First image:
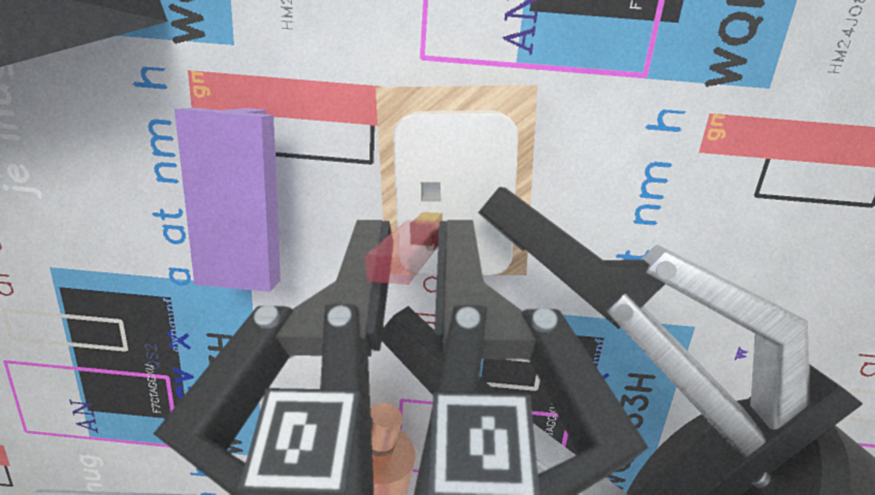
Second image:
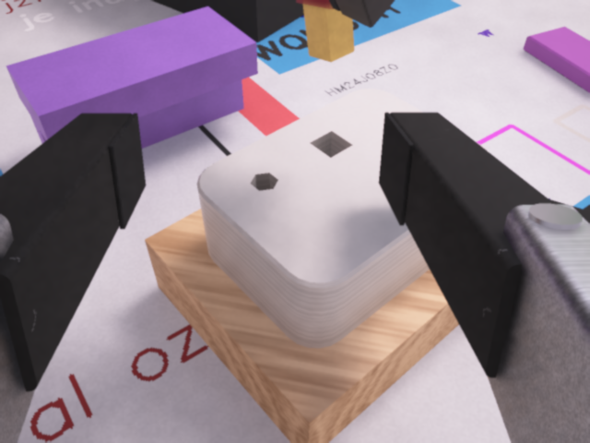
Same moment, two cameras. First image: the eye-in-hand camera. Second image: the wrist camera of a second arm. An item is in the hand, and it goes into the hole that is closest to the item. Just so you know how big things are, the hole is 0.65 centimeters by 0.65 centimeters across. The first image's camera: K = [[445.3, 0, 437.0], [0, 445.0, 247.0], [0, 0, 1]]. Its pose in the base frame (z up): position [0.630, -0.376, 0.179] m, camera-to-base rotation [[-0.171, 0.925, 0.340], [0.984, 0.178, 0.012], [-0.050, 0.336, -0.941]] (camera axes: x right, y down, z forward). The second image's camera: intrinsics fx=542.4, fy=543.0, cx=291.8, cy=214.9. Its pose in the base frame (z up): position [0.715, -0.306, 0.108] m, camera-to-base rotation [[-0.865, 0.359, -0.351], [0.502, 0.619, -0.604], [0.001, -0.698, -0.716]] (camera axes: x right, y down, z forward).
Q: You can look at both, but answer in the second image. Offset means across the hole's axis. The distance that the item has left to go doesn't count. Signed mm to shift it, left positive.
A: -1.0 mm

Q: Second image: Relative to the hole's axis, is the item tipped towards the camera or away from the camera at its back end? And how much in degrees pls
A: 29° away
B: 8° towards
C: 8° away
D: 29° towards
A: C

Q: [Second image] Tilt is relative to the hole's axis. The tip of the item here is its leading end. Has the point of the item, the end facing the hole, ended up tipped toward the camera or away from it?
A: Toward the camera

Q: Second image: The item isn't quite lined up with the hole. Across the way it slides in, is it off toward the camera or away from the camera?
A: toward

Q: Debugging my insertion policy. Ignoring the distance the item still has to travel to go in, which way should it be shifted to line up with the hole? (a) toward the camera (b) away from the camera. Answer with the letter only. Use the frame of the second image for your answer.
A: b
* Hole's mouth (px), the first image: (430, 192)
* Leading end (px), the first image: (432, 221)
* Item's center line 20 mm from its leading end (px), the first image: (410, 244)
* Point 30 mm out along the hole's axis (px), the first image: (423, 217)
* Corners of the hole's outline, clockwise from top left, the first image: (420, 182), (440, 182), (440, 201), (421, 201)
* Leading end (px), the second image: (331, 54)
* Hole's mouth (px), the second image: (331, 143)
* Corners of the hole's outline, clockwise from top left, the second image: (309, 142), (331, 130), (353, 145), (330, 157)
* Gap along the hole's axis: 22.8 mm
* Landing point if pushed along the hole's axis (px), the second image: (325, 155)
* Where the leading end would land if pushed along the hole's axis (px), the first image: (437, 202)
